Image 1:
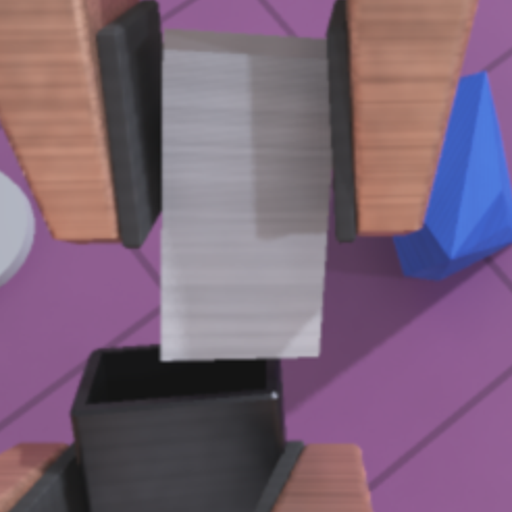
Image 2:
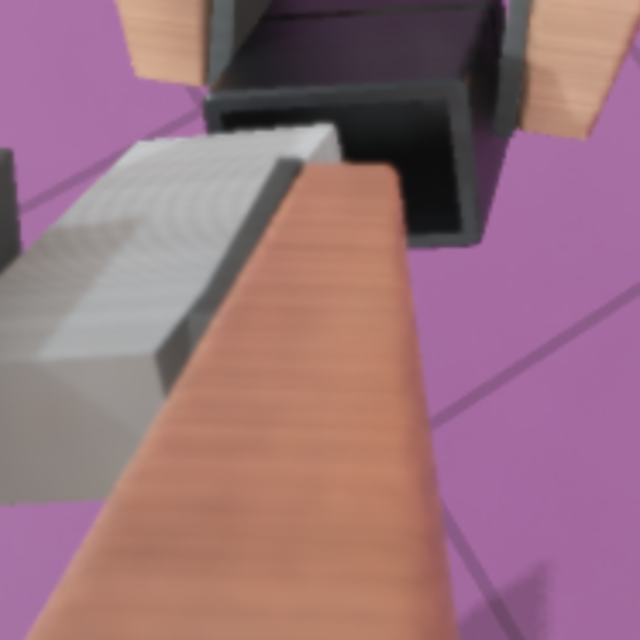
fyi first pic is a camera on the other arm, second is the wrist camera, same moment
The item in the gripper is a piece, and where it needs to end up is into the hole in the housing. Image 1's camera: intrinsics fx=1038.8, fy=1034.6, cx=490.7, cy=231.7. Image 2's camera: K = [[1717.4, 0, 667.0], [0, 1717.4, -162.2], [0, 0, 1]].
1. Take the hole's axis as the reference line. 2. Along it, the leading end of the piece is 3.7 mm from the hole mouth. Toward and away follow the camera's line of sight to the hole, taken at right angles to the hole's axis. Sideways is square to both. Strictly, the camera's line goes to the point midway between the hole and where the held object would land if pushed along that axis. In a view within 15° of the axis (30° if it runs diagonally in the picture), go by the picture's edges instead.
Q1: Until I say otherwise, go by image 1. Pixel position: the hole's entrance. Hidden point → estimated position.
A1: [181, 370]
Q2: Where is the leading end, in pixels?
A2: [239, 337]
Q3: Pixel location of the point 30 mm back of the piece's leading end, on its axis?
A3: [249, 53]
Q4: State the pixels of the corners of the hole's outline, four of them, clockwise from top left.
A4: [101, 352], [266, 339], [266, 389], [85, 404]
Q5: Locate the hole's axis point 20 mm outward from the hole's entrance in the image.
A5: [161, 190]
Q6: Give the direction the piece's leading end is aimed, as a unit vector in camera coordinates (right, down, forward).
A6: [-0.12, 0.93, 0.36]
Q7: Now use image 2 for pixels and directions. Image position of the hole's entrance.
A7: [342, 172]
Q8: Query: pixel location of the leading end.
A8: [247, 190]
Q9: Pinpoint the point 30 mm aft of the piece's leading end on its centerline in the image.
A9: [53, 422]
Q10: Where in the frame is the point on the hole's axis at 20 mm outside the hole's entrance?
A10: [277, 311]
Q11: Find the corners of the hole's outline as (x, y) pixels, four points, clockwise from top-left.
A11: [219, 111], [447, 98], [463, 232], [240, 245]
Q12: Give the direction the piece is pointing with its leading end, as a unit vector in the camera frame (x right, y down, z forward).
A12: [0.14, -0.25, 0.96]
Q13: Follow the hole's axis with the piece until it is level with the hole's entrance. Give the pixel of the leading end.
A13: [260, 167]
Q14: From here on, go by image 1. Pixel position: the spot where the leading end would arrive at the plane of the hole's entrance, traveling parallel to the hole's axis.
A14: [241, 368]
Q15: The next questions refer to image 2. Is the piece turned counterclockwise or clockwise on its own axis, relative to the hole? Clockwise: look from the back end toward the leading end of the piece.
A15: Counterclockwise
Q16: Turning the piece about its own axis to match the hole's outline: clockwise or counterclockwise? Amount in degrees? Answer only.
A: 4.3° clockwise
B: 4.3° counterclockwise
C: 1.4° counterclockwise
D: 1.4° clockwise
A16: A
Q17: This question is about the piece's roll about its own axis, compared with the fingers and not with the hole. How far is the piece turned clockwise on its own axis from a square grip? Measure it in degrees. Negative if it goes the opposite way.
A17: -9.7
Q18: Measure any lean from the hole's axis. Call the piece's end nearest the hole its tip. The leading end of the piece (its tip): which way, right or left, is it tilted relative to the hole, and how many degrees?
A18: Right, 5.8°
